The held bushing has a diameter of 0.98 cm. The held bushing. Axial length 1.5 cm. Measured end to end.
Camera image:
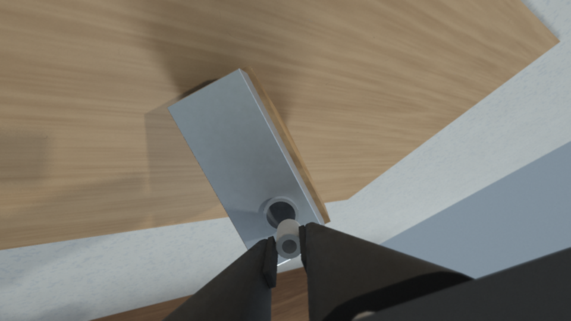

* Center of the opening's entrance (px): (280, 215)
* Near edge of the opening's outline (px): (281, 201)
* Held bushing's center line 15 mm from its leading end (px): (289, 246)
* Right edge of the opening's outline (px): (295, 216)
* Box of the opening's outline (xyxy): [266, 201, 295, 229]
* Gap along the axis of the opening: 9.4 mm
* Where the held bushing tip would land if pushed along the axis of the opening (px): (289, 222)
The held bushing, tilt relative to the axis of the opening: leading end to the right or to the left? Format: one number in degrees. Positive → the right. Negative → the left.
0.0
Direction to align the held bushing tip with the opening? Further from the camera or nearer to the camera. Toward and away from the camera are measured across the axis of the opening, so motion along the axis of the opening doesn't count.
Nearer
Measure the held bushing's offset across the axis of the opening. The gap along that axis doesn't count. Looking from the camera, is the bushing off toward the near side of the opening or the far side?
Far side
